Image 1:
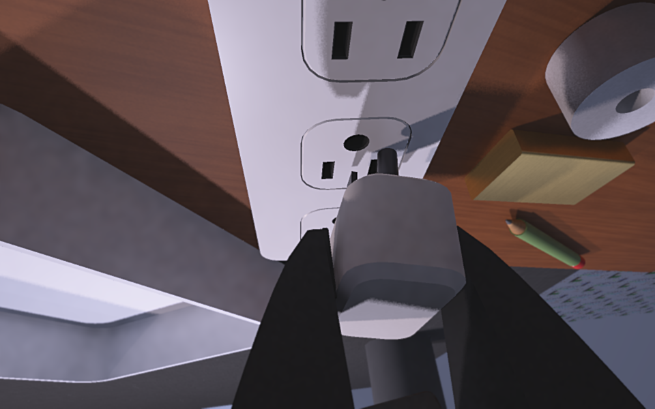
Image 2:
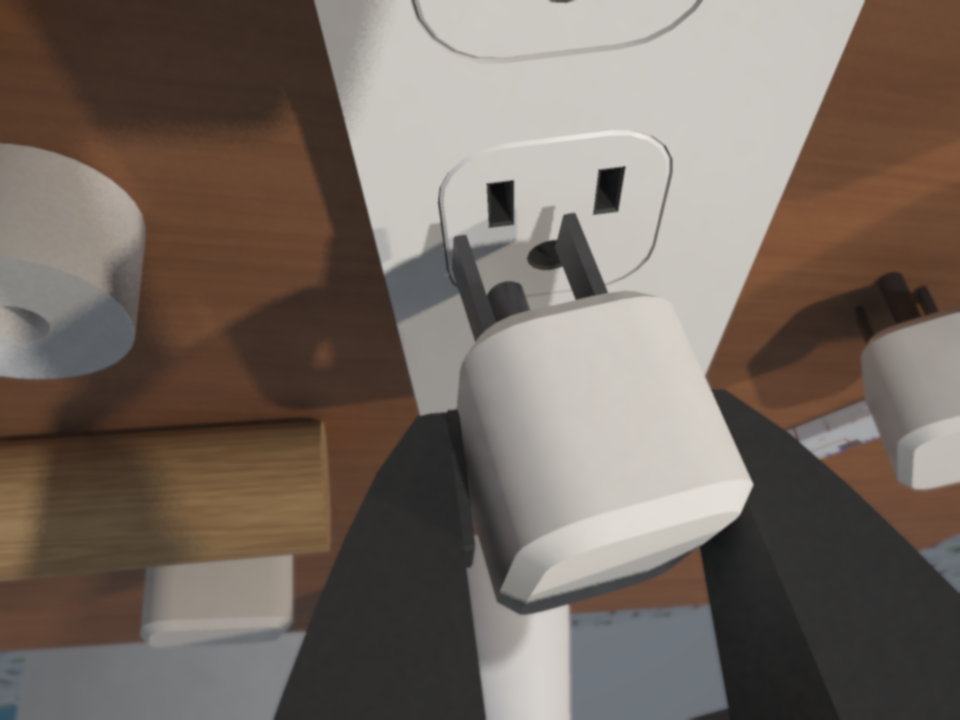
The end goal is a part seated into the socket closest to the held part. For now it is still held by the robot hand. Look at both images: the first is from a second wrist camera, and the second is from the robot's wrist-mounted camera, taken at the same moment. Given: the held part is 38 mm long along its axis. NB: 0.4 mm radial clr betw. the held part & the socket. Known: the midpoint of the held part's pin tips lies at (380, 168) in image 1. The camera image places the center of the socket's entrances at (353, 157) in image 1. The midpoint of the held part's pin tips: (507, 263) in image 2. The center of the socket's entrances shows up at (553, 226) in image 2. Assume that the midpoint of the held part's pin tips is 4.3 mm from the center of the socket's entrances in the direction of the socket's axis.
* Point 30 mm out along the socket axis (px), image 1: (373, 266)
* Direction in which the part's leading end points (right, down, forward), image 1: [0.03, -0.82, 0.57]
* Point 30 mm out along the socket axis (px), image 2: (601, 451)
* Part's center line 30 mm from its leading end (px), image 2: (590, 498)
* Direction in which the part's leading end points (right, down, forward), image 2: [-0.27, -0.87, 0.41]
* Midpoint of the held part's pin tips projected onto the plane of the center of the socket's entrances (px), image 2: (502, 235)
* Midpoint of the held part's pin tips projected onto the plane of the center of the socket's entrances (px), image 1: (377, 155)

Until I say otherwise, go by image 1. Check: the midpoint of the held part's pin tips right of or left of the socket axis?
Right

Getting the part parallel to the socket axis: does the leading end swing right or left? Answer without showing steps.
Left

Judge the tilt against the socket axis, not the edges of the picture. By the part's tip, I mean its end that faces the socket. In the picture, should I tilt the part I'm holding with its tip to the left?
Yes

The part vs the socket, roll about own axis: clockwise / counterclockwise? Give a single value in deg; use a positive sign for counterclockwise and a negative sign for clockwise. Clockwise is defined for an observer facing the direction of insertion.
-5

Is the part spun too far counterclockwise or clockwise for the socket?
Clockwise

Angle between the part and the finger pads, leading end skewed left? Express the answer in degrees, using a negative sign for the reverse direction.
-9

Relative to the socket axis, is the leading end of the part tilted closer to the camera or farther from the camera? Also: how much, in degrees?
Farther, 7 deg

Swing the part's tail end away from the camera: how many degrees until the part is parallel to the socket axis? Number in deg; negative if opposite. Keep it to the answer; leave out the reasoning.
7

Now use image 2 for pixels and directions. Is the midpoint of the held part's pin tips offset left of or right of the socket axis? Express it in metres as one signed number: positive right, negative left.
-0.0063

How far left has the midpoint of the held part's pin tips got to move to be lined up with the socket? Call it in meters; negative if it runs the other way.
-0.0063
